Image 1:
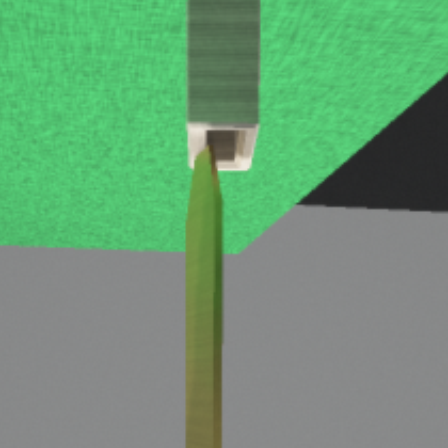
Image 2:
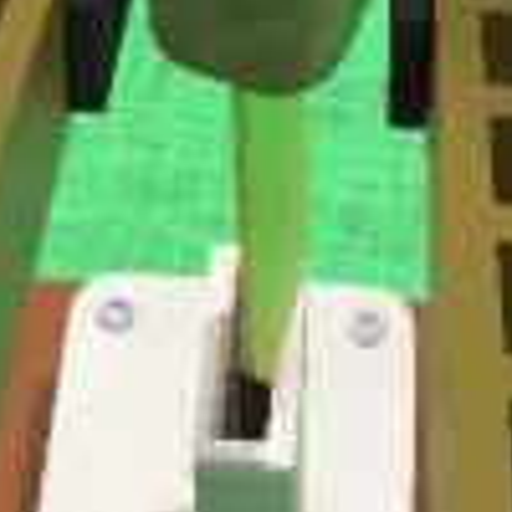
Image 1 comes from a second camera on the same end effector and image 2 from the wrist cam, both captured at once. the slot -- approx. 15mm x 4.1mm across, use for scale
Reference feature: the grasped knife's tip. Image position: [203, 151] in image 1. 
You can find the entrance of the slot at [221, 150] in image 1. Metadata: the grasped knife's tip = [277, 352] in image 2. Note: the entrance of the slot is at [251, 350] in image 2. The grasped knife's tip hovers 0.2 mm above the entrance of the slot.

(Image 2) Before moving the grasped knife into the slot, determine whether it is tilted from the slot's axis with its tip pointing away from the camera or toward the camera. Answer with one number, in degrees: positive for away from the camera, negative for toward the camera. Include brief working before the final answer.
If it were straight, the grasped knife would be seen about 26° from end-on
It's seen about 26° from end-on
Its back end leans 26 - 26 = 0°
Answer: 0

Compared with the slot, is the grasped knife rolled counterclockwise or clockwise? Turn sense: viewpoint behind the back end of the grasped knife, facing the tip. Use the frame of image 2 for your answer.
clockwise

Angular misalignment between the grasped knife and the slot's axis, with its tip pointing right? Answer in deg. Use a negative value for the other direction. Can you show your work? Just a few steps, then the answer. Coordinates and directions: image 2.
Tip at [277, 352]
30 mm back along its center line: [274, 162]
If it were straight, that would be at [274, 162]
The difference has a component of 0.0 px left
At about 13.07 px/mm, that's 0.0 / 13.07 = 0.0 mm
Its back end leans asin(0.0 / 30) = 0° that way
Answer: 0

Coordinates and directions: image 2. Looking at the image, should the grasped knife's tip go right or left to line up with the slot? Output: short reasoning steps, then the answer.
Tip at [277, 352], slot at [251, 350]
Gap along the axis ≈ 0.2 mm
Pushed straight in, it lands at [277, 353]
Its miss has a component of 25.9 px right
Scale that way ≈ 11.51 px/mm
Offset = 25.9 / 11.51 = 2.3 mm
Answer: left

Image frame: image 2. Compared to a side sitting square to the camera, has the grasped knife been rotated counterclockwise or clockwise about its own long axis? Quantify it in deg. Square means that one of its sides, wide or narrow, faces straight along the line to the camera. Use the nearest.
clockwise, 23°
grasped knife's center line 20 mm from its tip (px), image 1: [203, 305]
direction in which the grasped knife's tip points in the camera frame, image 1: [0.01, -1.00, -0.06]
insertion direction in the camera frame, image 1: [0.01, -1.00, -0.06]
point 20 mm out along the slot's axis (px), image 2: [246, 229]
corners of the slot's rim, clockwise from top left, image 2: [234, 268], [280, 271], [268, 438], [219, 435]
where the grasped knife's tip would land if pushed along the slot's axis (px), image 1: [203, 150]
